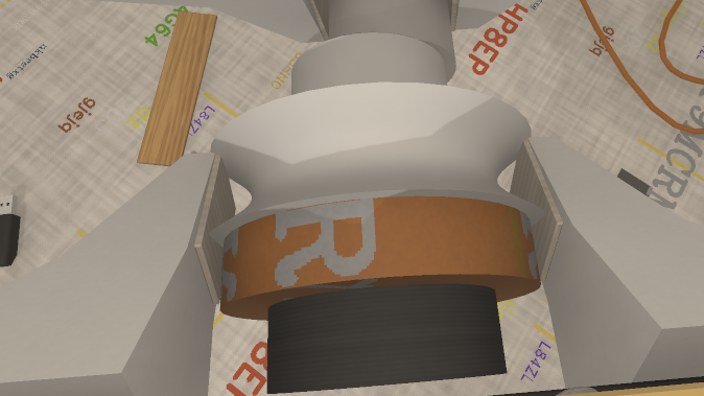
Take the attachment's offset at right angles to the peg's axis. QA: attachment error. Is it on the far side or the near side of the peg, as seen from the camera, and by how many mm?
Near side, 3 mm
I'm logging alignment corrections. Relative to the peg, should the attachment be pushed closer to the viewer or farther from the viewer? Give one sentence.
It should be pushed farther from the viewer.
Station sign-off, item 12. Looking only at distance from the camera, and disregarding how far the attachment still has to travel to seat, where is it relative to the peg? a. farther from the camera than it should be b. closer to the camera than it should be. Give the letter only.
b
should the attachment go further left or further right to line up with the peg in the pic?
further right
